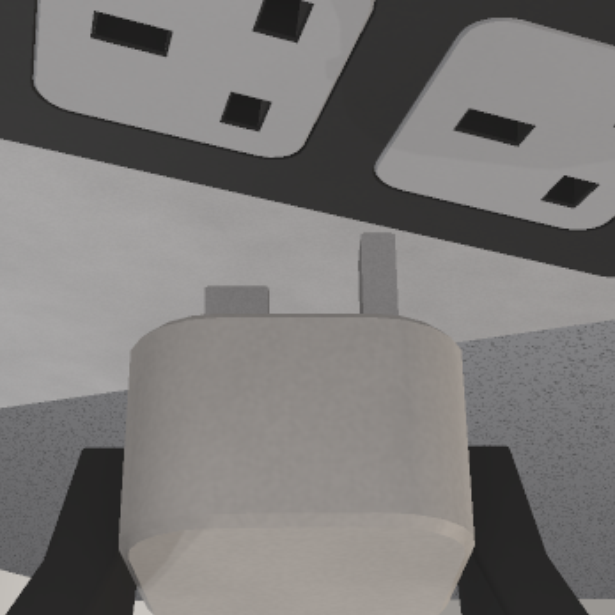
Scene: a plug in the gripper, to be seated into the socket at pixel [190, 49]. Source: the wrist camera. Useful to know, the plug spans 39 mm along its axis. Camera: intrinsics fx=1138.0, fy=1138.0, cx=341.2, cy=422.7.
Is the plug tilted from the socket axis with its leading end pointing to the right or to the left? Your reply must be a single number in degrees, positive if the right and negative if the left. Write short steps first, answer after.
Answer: Leading end at [296, 292]
30 mm back along its center line: [297, 514]
If it were straight, that would be at [269, 520]
The difference has a component of 24.9 px to the right
At about 8.41 px/mm, that's 24.9 / 8.41 = 3.0 mm
Its back end leans asin(3.0 / 30) = 6° that way, so its leading end points to the left
Final answer: -6

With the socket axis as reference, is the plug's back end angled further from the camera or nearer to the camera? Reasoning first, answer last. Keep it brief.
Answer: If it were straight, the plug would be seen about 66° from end-on
It's seen about 60° from end-on
Its back end leans 66 - 60 = 6° nearer to the camera, so its leading end points further from the camera
Final answer: Nearer

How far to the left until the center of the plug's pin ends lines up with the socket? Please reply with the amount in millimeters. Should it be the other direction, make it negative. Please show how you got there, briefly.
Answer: Leading end at [296, 292], socket at [190, 49]
Gap along the axis ≈ 27.7 mm
Pushed straight in, it lands at [319, 105]
Its miss has a component of 135.3 px to the right
Scale that way ≈ 7.67 px/mm
Offset = 135.3 / 7.67 = 17.6 mm
Final answer: 17.6

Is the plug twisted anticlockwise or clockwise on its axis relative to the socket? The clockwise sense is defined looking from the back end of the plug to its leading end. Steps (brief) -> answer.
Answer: Across its leading end, its midline runs from [206, 292] to [386, 292]
Matched to the socket, that would run from [207, 280] to [381, 303]
So it's rolled about 15° anticlockwise
Final answer: Anticlockwise

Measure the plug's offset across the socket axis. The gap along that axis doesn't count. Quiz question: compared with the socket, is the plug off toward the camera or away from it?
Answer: Away from it

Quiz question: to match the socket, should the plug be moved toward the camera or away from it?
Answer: Toward it
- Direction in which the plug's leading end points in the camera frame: [-0.02, -0.92, 0.40]
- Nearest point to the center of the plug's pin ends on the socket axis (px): [158, 245]
